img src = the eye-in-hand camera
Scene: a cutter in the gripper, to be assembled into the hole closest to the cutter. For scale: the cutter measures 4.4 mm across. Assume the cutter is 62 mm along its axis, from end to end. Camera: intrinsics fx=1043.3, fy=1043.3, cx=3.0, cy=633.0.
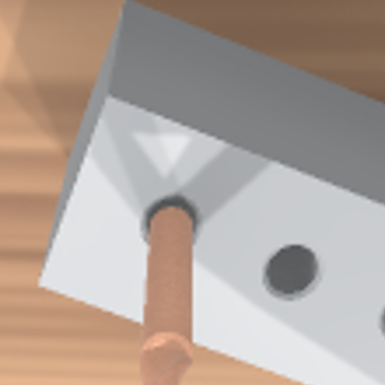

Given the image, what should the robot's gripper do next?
It's lined up and straight, so guide it straight in.
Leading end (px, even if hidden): [171, 226]
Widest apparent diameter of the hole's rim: 53 px
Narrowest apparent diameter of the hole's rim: 49 px
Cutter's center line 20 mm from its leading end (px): [168, 315]
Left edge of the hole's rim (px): [145, 225]
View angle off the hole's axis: 22°
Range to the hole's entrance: 11.8 cm
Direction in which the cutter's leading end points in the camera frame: [0.13, -0.68, 0.72]
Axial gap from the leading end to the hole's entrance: 0.0004 m
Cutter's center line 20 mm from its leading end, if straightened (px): [168, 315]
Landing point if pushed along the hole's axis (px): [171, 225]
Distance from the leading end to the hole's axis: 0.0000 m
